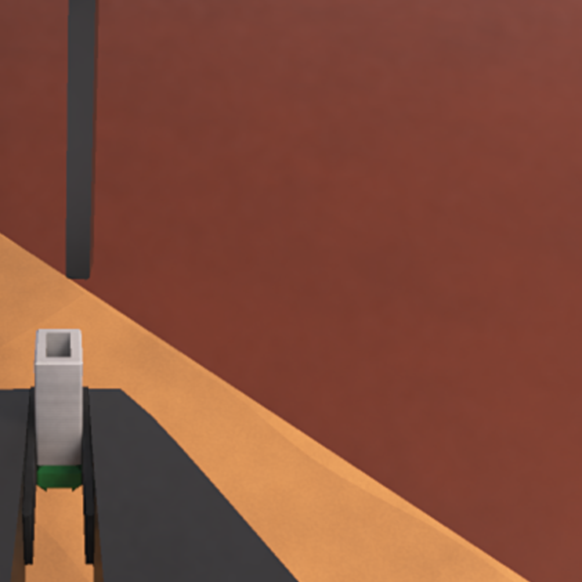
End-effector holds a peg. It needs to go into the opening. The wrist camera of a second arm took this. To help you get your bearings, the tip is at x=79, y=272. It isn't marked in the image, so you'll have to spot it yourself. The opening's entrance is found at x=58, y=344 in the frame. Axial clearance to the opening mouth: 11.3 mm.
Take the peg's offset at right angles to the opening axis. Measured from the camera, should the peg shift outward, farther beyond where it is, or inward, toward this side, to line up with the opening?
Inward
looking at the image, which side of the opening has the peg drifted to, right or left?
right
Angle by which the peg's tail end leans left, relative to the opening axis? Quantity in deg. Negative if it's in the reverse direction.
-1
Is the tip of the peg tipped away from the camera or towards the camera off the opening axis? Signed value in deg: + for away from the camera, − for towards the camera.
-5
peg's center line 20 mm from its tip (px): x=81, y=138
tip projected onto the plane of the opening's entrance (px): x=79, y=338
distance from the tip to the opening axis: 4 mm
